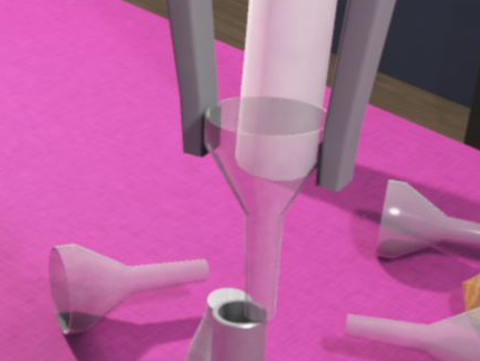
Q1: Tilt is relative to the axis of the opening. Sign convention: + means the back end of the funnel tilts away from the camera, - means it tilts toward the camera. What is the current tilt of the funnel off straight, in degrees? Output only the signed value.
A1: +2.6
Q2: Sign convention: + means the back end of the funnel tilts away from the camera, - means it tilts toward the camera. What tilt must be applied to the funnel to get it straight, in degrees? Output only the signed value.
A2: -2.6
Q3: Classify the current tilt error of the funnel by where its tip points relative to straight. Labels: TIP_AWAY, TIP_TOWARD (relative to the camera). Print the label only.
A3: TIP_TOWARD
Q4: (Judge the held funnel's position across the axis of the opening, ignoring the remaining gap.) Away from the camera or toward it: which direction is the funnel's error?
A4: Toward the camera.
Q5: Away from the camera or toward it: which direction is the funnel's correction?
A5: Away from the camera.
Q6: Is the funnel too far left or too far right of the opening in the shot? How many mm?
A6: Right, 7.2 mm
